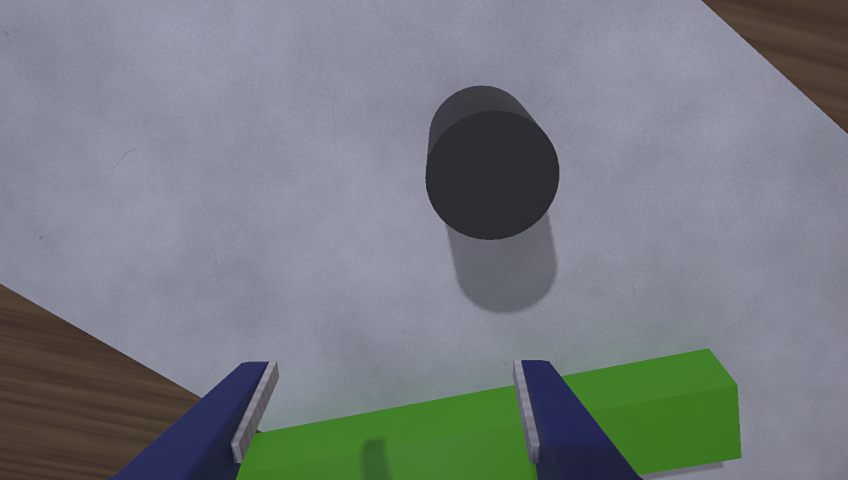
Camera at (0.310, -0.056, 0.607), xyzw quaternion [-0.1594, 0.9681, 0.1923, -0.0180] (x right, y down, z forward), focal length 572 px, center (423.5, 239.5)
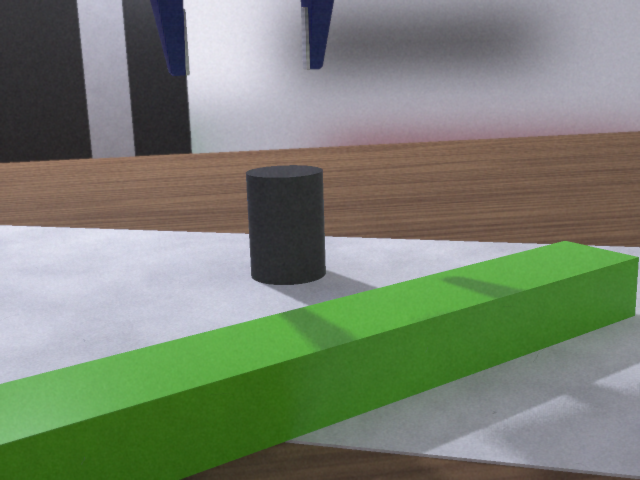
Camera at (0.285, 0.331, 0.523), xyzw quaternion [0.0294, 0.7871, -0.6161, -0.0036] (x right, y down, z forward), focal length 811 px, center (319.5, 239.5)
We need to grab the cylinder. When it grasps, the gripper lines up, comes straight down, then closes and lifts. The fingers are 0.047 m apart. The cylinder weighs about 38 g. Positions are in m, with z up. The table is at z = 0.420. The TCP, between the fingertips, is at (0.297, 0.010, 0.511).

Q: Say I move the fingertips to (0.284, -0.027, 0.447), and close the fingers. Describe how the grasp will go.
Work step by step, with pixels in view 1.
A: Open fingertips: (412, 144) and (579, 141)
Their height above the table: 0.027 m
Way in: clear.
The fingers overlap it by 0.020 m from their tips.
Width at the pads: 0.033 m
Once gripped, the pads press on it about 10° from head-on.
Weight: about 38 g
Center of mass: (485, 155), 0.004 m horizontally from the middle of where it's gripped
The pads can hold that.
Answer: It's held firmly, and lifts cleanly.
